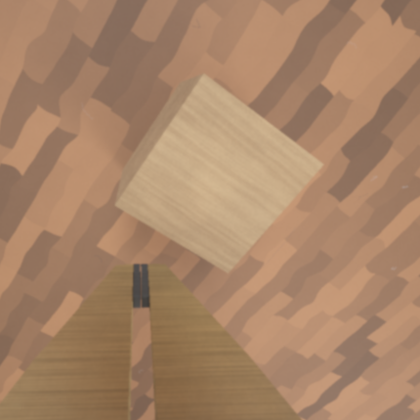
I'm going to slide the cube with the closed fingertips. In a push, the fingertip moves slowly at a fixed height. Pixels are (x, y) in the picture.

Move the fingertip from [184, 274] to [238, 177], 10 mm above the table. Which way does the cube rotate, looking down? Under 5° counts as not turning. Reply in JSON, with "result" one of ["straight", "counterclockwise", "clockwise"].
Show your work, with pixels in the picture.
In the picture, it goes mostly up.
The center of mass is at [201, 167]. Projected to the push's height, it's at [194, 160].
The push's line passes right of the center of mass.
Pushing up, right of the center of mass, turns it counterclockwise.
Answer: {"result": "counterclockwise"}
